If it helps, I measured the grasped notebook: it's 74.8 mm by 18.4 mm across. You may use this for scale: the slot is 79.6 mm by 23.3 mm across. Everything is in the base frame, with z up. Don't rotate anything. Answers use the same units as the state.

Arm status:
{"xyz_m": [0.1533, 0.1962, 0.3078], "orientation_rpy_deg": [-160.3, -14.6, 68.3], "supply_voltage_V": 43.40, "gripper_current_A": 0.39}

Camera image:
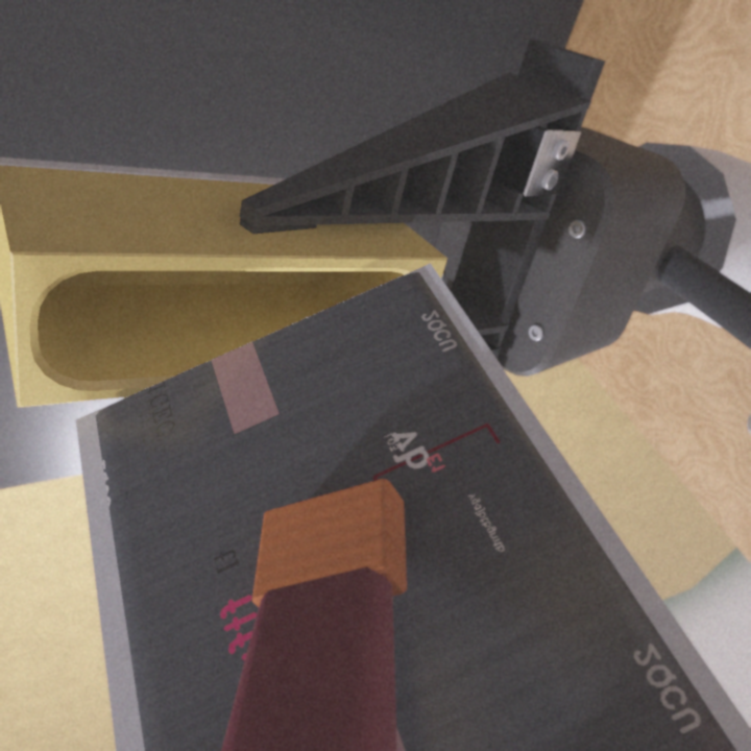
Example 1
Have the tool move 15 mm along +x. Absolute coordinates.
[0.1683, 0.1962, 0.3078]
